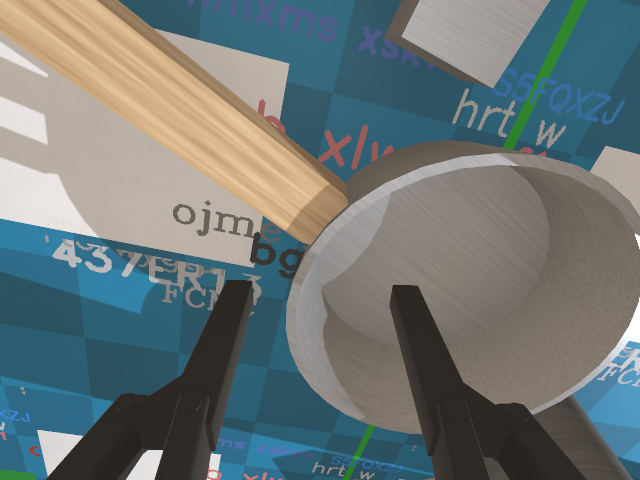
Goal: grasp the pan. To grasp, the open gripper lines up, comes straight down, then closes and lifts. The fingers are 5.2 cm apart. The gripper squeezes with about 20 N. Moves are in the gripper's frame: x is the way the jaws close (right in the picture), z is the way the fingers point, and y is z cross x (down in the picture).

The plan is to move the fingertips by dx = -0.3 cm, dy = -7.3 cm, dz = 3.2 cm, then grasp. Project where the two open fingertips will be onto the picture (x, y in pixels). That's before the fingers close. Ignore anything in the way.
(248, 71) and (393, 76)

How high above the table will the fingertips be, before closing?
0.7 cm

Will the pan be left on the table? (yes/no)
yes

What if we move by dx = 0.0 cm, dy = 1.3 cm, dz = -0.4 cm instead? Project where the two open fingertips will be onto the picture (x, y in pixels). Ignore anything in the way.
(252, 326) and (387, 330)

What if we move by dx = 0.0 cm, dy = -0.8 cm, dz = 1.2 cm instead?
(256, 257) and (388, 262)

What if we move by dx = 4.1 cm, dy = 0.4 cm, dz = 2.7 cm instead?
(354, 264) and (469, 268)
